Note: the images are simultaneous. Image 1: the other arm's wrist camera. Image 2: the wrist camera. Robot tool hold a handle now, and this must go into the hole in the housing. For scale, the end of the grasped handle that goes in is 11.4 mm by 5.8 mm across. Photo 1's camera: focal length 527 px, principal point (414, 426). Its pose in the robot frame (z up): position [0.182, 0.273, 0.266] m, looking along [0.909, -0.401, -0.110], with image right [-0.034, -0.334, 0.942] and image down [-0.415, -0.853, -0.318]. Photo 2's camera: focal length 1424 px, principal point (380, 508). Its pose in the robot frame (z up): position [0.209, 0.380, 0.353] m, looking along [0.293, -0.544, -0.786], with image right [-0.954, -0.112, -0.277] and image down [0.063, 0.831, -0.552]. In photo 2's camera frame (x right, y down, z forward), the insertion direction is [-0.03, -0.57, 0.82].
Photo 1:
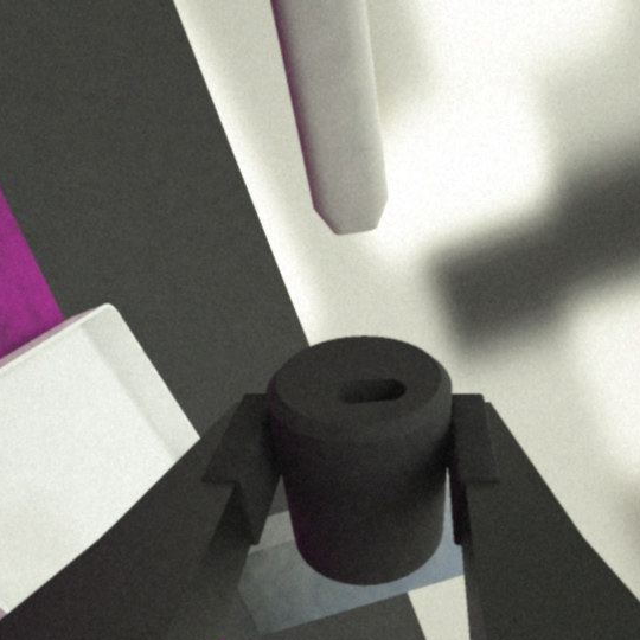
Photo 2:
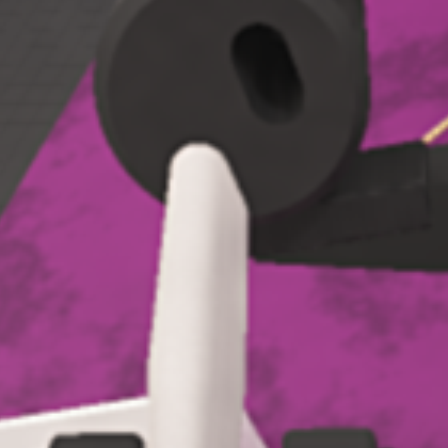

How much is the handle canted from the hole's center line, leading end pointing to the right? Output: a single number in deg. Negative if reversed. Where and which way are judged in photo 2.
-3
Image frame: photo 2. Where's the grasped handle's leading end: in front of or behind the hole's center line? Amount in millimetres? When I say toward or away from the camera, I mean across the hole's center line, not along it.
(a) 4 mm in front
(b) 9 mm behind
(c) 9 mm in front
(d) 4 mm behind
d
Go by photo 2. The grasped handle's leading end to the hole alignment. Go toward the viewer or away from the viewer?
Toward
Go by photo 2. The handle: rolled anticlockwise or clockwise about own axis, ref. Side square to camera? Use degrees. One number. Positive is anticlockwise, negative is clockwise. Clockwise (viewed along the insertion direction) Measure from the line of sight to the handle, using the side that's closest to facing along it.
27
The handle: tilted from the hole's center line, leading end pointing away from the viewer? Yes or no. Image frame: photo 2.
No
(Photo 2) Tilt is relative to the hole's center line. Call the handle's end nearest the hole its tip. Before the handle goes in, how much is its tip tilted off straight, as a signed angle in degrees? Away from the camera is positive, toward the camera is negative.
-5°
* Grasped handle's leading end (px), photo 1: (355, 229)
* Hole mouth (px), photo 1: (370, 390)
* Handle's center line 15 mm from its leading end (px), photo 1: (337, 118)
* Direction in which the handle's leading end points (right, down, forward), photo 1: [0.10, 0.78, 0.62]
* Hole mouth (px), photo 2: (268, 74)
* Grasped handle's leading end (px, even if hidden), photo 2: (211, 176)
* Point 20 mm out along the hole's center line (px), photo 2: (261, 132)
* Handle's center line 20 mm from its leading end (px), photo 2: (205, 273)
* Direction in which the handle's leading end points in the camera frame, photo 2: [-0.06, -0.65, 0.76]
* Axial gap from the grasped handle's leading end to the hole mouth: 26 mm
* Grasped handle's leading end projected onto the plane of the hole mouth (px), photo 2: (226, 95)
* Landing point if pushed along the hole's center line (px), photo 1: (364, 373)
